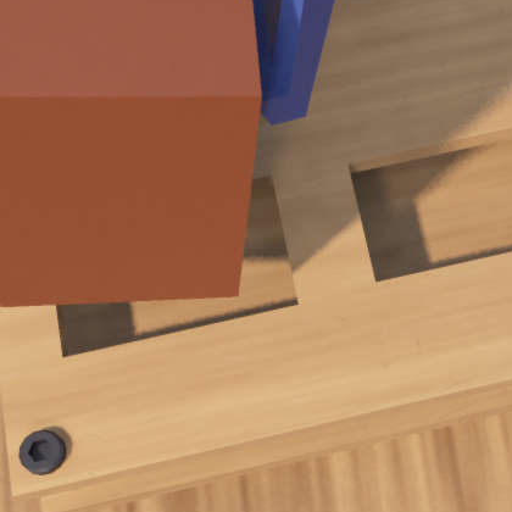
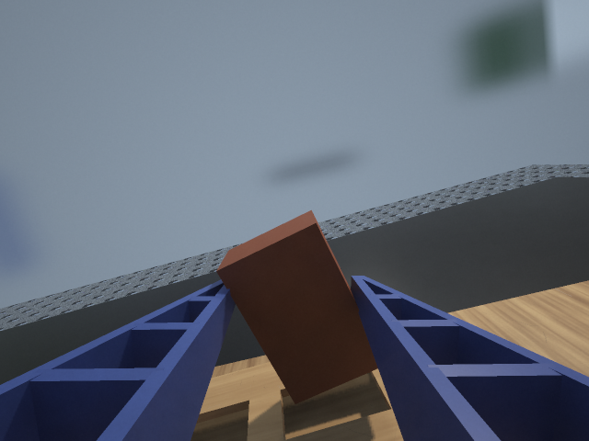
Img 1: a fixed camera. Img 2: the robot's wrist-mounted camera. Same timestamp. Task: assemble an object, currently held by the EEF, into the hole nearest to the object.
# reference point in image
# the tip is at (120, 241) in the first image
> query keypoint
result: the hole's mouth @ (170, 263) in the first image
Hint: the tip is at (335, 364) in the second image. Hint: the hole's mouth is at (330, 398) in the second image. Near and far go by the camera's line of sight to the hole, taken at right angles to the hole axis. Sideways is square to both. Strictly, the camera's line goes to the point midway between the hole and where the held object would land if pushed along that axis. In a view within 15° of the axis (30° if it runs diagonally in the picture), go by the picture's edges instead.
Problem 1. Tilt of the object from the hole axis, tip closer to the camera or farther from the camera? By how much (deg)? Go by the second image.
1° farther
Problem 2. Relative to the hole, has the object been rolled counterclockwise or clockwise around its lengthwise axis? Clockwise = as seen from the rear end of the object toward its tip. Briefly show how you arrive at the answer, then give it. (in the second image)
Across its tip, its midline runs from (294, 382) to (378, 346)
Matched to the hole, that would run from (294, 386) to (376, 343)
So it's rolled about 5° clockwise
Final answer: clockwise
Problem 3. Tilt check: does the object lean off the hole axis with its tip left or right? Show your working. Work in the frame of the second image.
Tip at (335, 364)
50 mm back along its center line: (274, 250)
If it were straight, that would be at (305, 238)
The difference has a component of 33.1 px left
At about 2.94 px/mm, that's 33.1 / 2.94 = 11.3 mm
Its rear end leans asin(11.3 / 50) = 13° that way, so its tip points right
Final answer: right
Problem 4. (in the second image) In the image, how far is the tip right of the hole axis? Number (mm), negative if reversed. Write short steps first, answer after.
Tip at (335, 364), hole at (330, 398)
Gap along the axis ≈ 12.7 mm
Pushed straight in, it lands at (342, 393)
Its miss has a component of 13.0 px right
Scale that way ≈ 2.64 px/mm
Offset = 13.0 / 2.64 = 4.9 mm
Final answer: 4.9
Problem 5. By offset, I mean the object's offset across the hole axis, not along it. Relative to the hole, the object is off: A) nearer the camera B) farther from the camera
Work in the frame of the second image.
B
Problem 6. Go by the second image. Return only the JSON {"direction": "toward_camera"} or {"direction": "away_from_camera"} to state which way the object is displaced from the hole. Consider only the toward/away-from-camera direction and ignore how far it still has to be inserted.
{"direction": "away_from_camera"}
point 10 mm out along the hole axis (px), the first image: (155, 237)
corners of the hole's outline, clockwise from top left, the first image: (45, 223), (271, 174), (298, 304), (62, 357)
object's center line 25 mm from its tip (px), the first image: (113, 156)
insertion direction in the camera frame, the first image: [-0.01, 0.37, 0.93]
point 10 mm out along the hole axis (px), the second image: (325, 375)
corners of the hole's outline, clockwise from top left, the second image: (280, 389), (368, 364), (391, 408), (283, 440)
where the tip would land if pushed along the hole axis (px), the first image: (140, 273)
